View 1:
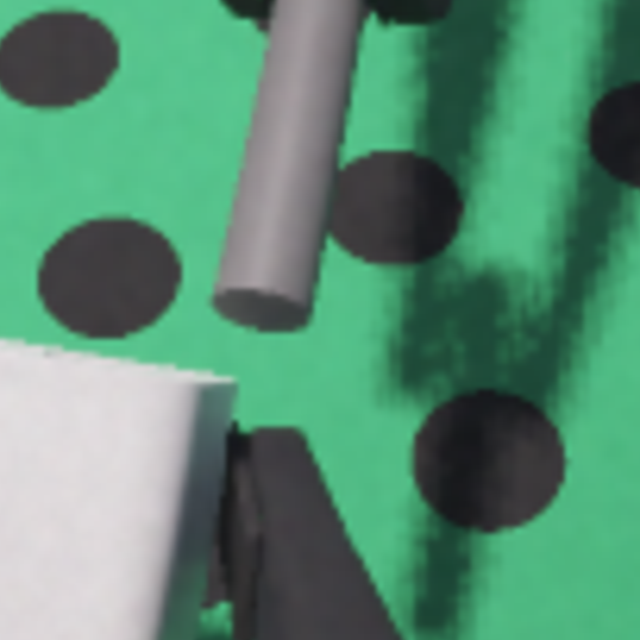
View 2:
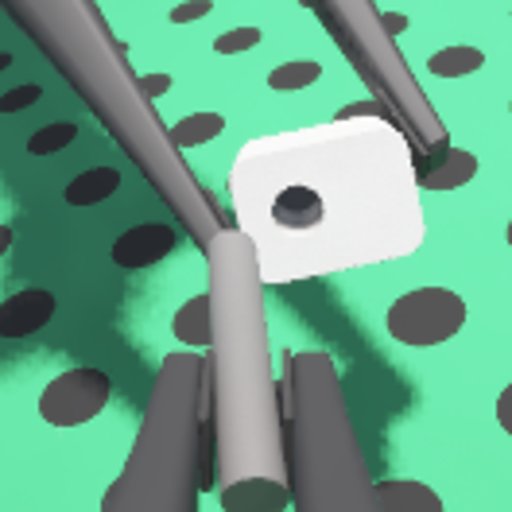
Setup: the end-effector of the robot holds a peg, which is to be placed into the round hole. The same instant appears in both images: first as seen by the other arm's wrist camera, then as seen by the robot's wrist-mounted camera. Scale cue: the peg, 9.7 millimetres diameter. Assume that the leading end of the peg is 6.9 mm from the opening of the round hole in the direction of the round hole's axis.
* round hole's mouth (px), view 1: (98, 361)
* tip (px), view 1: (261, 311)
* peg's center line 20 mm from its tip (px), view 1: (296, 132)
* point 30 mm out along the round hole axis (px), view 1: (147, 50)
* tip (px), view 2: (231, 250)
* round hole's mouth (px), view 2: (298, 211)
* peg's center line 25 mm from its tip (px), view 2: (239, 333)
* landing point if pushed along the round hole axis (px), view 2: (233, 243)
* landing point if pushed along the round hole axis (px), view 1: (249, 383)
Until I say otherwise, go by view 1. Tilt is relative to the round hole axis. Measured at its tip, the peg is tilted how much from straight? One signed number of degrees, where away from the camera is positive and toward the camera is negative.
-23°
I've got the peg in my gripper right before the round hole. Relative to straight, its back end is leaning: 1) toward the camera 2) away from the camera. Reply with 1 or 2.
2
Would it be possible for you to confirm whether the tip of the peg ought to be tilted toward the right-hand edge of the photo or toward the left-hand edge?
It ought to be tilted toward the right-hand edge.
